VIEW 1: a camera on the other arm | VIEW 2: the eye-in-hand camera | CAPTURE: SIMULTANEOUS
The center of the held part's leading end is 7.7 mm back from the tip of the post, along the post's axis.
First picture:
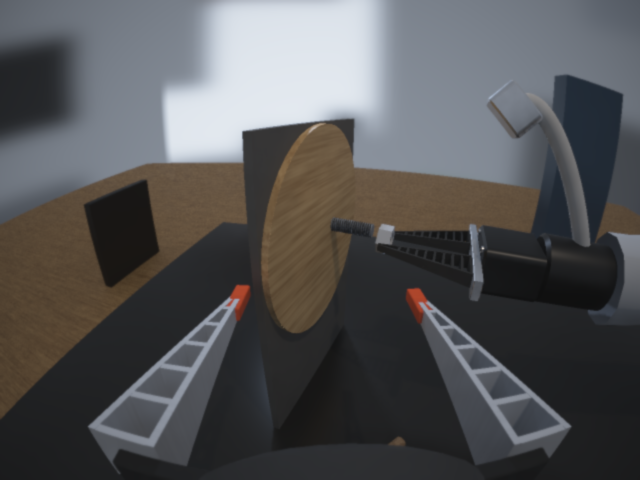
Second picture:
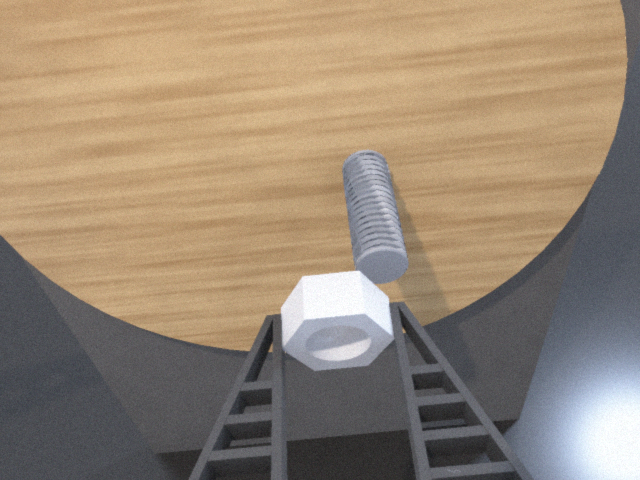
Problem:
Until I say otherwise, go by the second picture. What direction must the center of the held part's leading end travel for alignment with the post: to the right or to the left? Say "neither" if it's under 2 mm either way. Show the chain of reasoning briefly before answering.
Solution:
Leading end at (334, 301), post at (382, 267)
Gap along the axis ≈ 7.7 mm
Pushed straight on, it lands at (331, 273)
Its miss has a component of 50.6 px to the left
Scale that way ≈ 4.65 px/mm
Offset = 50.6 / 4.65 = 10.9 mm
Answer: right
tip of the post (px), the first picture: (372, 230)
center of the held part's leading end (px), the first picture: (378, 237)
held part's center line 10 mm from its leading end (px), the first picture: (391, 240)
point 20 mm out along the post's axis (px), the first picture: (396, 235)
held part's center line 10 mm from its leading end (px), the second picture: (338, 343)
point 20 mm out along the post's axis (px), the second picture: (395, 345)
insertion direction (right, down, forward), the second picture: [-0.06, -0.71, 0.70]
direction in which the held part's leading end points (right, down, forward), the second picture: [-0.06, -0.75, 0.66]
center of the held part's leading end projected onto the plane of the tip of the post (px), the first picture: (369, 236)

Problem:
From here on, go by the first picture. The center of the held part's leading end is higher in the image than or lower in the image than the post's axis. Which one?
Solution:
lower

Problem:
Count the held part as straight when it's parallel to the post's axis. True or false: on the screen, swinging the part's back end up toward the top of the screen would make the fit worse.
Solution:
False

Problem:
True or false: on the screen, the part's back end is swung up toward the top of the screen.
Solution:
False
